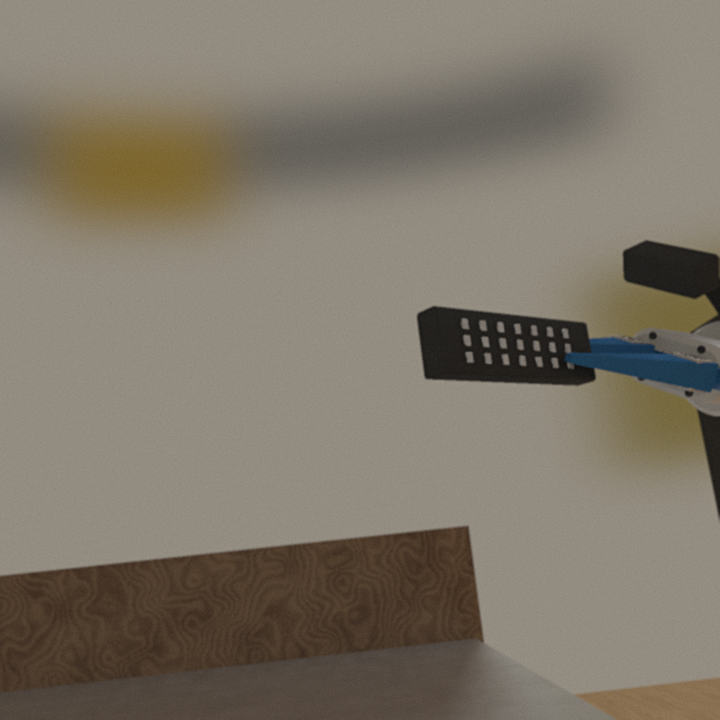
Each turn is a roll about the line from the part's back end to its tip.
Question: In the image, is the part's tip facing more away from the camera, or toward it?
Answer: Toward
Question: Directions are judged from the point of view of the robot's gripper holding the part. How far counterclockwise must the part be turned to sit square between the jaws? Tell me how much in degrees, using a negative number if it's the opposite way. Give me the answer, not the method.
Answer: 30
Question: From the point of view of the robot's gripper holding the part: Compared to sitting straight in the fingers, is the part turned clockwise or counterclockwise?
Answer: Clockwise
